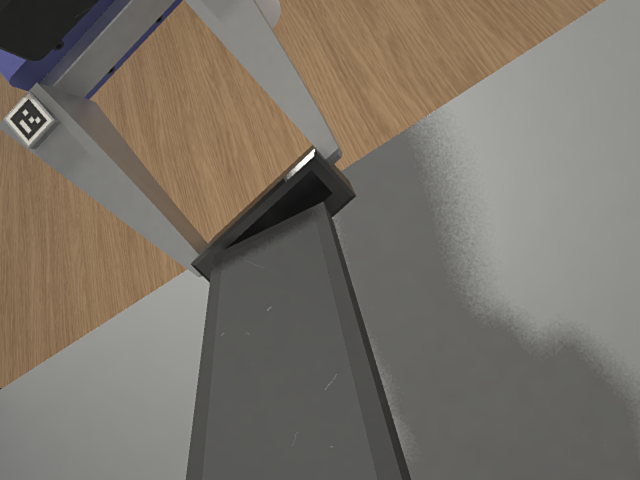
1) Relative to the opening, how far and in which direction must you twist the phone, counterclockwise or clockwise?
Twist it 15.7° counterclockwise.
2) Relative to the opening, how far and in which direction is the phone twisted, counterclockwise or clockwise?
It's twisted 15.7° clockwise.
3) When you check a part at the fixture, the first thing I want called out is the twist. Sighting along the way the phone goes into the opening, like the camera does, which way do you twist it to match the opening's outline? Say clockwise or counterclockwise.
counterclockwise
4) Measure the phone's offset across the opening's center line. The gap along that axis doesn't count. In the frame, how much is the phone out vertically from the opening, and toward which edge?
3.1 mm, toward the bottom edge
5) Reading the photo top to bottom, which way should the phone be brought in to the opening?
Toward the top
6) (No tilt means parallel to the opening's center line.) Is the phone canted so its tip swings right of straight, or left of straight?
Left
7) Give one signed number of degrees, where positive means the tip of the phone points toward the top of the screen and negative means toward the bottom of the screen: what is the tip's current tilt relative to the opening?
16.7
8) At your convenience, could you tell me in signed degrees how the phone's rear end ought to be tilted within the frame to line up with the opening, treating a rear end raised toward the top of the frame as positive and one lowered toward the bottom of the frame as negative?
+16.7°
